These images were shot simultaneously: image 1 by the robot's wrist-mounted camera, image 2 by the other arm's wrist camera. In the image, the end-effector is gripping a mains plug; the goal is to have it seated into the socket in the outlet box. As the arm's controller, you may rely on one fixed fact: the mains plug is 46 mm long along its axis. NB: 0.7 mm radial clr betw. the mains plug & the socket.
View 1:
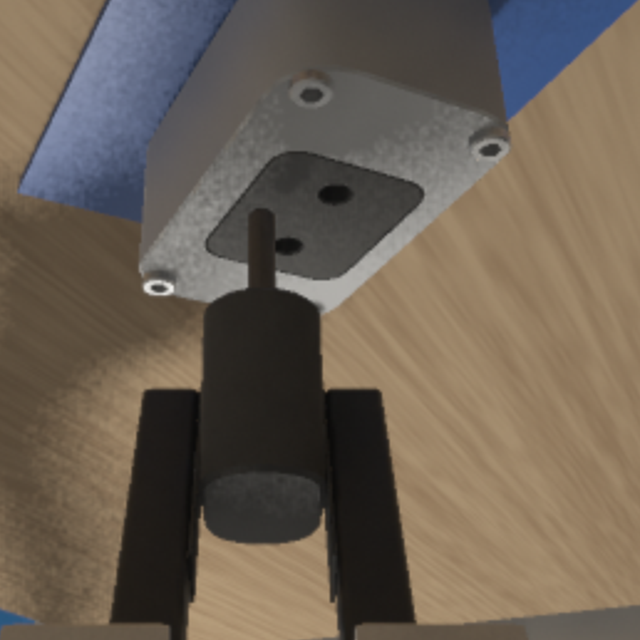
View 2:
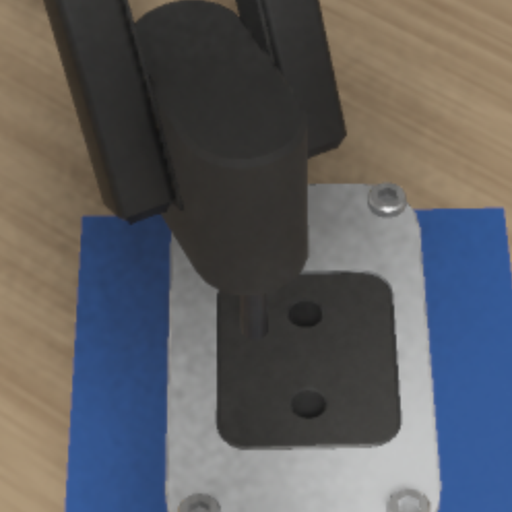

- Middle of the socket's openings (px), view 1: (310, 221)
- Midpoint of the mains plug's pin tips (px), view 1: (261, 244)
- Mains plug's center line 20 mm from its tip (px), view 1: (262, 351)
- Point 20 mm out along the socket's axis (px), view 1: (313, 319)
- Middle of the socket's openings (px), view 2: (306, 356)
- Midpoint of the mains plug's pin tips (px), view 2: (229, 290)
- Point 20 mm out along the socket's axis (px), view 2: (306, 277)
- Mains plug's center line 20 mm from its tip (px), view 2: (223, 205)
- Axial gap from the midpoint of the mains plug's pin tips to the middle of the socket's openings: 11.1 mm
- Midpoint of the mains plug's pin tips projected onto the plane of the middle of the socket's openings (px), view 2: (232, 333)
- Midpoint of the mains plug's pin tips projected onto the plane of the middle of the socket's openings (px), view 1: (261, 190)

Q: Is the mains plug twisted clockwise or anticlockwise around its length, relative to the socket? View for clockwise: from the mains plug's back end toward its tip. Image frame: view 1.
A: Anticlockwise

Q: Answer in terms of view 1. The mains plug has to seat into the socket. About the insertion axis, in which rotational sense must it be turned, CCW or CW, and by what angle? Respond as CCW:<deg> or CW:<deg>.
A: CW:25.3

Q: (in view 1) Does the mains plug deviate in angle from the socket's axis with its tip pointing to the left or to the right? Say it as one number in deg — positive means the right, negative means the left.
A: 0.0

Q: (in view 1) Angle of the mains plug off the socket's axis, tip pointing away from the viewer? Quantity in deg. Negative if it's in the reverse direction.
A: 0.0

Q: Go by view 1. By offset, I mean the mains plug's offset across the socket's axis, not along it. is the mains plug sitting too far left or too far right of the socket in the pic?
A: too far left

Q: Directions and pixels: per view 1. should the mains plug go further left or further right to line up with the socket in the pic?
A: further right

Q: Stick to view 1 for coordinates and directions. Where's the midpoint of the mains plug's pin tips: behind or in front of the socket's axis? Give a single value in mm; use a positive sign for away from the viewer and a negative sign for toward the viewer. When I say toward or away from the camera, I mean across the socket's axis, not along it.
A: -10.3

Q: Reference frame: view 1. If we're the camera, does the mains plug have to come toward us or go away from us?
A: away from us
